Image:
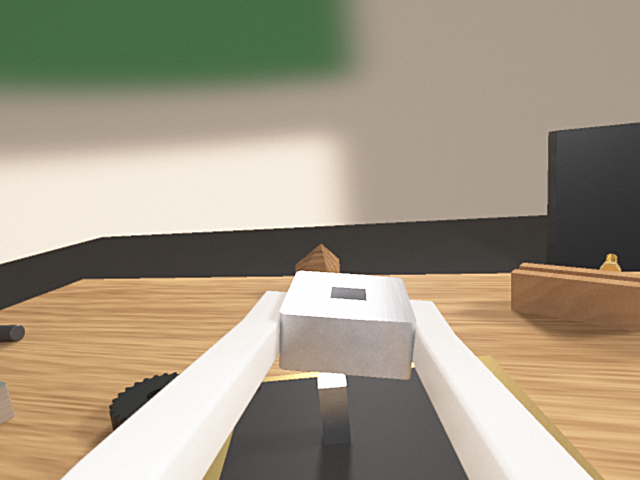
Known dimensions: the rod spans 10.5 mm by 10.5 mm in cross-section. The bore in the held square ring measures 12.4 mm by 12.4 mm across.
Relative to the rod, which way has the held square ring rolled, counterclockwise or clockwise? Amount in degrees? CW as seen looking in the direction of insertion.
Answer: 6° clockwise
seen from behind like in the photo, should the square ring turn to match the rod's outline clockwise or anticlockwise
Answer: anticlockwise
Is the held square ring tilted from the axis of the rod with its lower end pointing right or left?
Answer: Left
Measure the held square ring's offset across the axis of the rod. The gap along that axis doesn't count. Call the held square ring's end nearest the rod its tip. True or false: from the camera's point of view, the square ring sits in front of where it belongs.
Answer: True
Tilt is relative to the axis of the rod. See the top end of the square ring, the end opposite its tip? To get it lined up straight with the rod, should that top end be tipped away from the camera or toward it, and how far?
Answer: Away from the camera, 2 degrees.
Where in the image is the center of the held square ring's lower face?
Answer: (345, 343)
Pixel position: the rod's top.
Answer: (331, 379)
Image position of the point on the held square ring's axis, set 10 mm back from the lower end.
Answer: (347, 317)
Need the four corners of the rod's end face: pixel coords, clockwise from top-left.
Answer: (317, 373), (343, 371), (346, 385), (318, 388)
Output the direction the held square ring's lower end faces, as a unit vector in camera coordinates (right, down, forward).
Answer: [-0.04, 0.97, 0.23]
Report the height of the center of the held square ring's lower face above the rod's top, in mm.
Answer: 19.6
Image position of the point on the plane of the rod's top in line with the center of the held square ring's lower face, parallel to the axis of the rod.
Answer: (349, 393)
